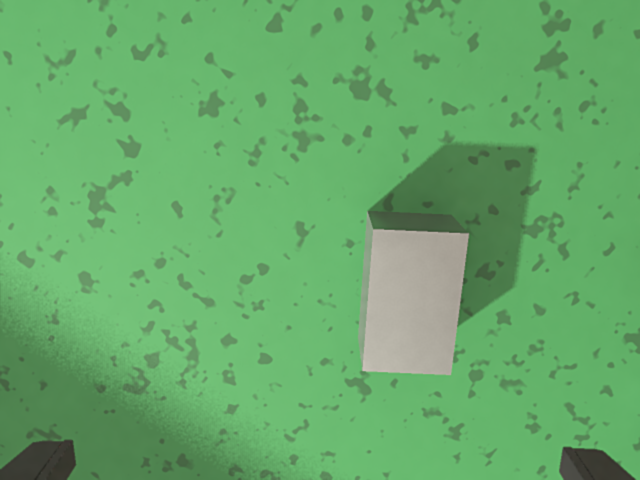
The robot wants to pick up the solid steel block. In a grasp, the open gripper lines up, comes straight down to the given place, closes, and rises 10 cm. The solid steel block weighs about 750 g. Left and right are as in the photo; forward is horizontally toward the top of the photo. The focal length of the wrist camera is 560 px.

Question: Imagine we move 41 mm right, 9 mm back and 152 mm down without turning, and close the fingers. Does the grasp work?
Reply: Yes
